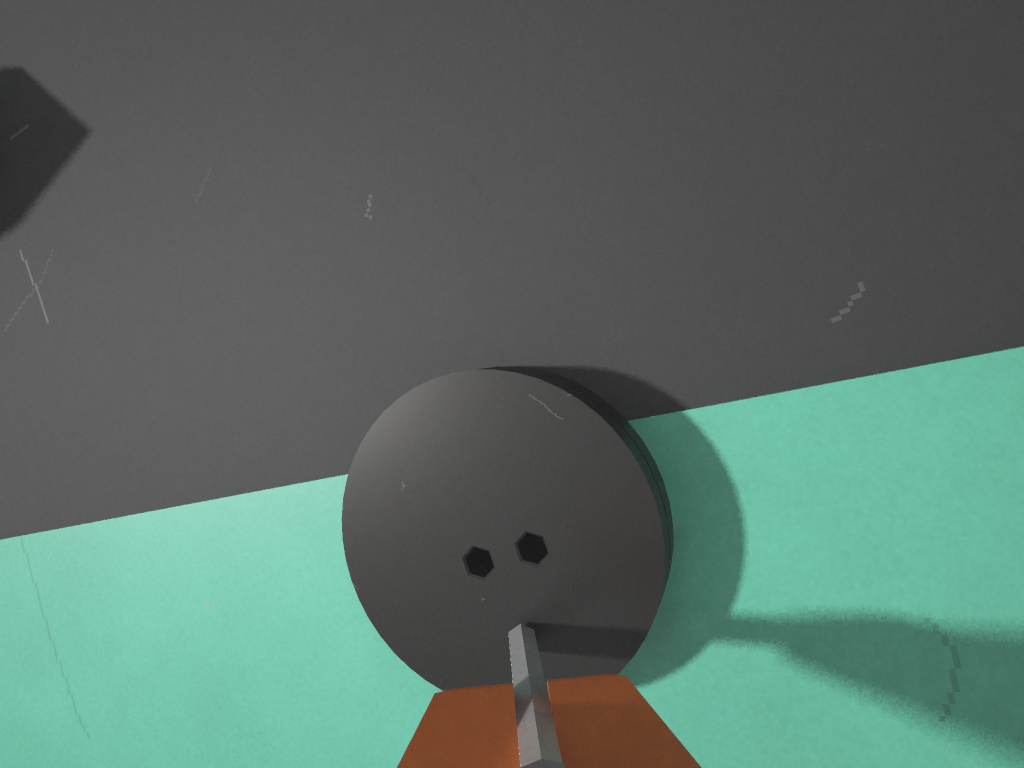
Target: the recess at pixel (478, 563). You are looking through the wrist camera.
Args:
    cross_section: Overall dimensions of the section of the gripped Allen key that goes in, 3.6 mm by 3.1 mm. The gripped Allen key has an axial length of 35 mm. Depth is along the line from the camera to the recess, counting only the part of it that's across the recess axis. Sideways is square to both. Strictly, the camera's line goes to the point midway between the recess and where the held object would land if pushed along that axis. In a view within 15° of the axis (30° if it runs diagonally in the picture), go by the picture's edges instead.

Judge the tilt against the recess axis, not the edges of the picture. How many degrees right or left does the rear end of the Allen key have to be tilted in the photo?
11° left.

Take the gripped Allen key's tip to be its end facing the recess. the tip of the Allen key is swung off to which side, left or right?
left

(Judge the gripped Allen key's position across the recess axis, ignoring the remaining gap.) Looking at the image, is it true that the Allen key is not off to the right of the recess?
No

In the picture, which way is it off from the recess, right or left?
right

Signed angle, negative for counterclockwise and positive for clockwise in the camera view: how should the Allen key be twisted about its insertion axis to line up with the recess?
-15°

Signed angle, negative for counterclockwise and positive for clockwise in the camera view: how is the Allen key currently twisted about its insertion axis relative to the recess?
15°

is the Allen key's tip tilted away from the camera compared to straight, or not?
yes

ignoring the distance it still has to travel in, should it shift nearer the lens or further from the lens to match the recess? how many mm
nearer the lens, 2 mm

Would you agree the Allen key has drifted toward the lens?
No
